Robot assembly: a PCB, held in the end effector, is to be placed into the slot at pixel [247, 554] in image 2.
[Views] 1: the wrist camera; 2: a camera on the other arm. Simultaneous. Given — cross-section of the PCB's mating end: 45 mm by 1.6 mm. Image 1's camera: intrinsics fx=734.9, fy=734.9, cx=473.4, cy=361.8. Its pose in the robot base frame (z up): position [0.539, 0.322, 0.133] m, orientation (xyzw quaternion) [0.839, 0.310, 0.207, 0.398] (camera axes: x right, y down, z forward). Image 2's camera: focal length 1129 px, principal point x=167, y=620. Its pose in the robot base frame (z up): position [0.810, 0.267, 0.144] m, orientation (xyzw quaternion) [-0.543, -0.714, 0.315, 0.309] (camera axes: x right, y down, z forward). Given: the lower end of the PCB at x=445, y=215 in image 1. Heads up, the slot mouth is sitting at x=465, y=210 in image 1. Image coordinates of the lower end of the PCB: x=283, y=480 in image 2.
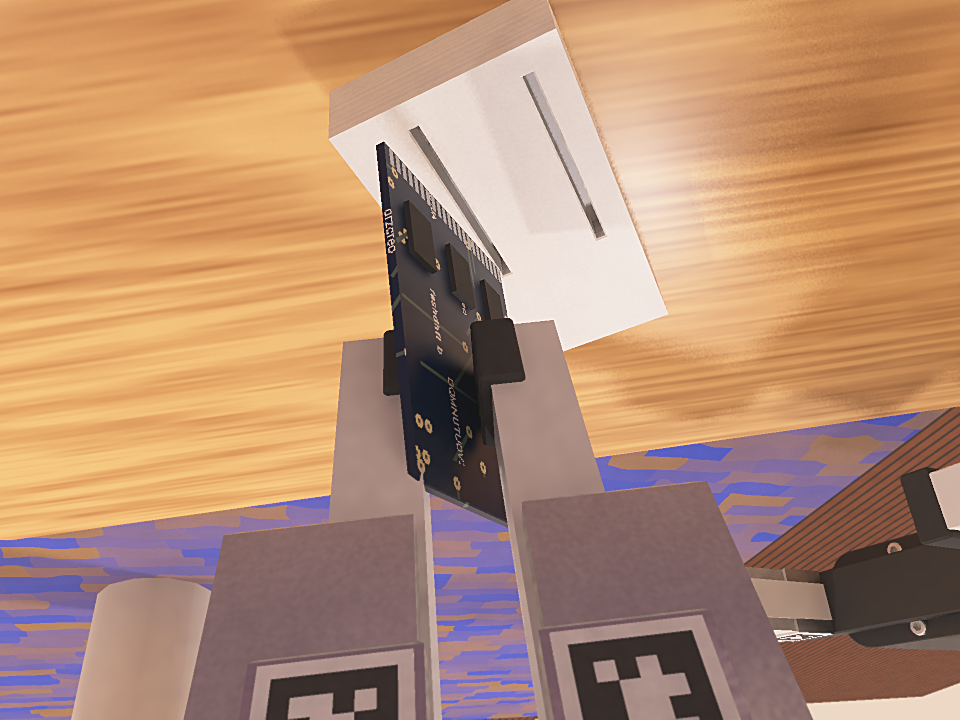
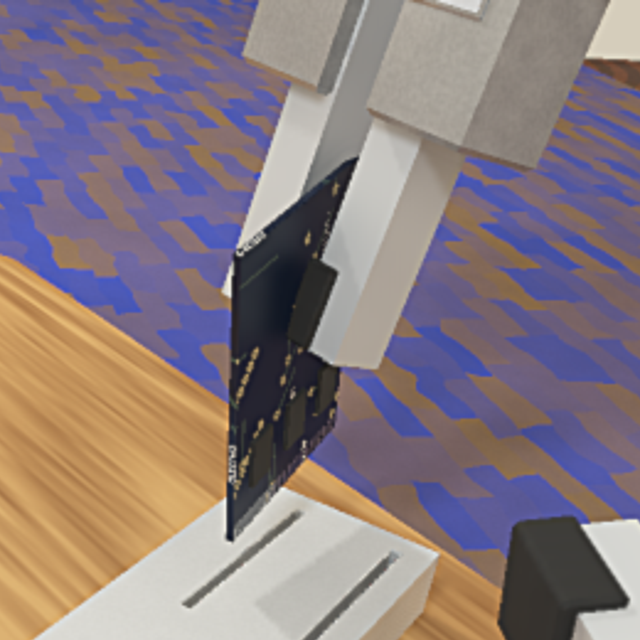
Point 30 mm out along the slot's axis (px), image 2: x=270, y=423
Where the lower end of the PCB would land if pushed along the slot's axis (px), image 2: x=273, y=531
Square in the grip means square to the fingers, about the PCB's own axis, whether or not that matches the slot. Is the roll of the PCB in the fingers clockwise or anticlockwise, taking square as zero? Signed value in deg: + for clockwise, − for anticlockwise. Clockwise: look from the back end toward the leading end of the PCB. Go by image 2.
-26
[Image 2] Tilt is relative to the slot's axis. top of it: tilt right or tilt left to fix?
right
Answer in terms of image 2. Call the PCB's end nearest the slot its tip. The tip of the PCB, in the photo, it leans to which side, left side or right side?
right
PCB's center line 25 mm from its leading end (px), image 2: x=290, y=374
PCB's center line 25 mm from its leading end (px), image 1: x=462, y=327
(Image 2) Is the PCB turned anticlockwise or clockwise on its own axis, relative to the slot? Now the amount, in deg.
3° anticlockwise
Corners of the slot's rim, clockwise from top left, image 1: x=409, y=131, x=418, y=126, x=511, y=273, x=503, y=276
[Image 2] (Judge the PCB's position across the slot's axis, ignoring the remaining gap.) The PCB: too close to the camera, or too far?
Too far
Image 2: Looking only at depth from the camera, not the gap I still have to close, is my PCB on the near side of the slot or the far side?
It's on the far side.
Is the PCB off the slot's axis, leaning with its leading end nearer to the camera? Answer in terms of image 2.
No
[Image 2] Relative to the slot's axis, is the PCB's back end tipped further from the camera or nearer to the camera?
Nearer
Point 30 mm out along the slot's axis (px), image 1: x=481, y=318
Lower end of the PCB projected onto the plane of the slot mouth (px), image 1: x=440, y=172
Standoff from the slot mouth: 12 mm
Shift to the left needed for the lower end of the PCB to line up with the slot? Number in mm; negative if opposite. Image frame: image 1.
-4
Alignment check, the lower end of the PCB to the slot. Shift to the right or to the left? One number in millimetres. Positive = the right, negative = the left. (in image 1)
4
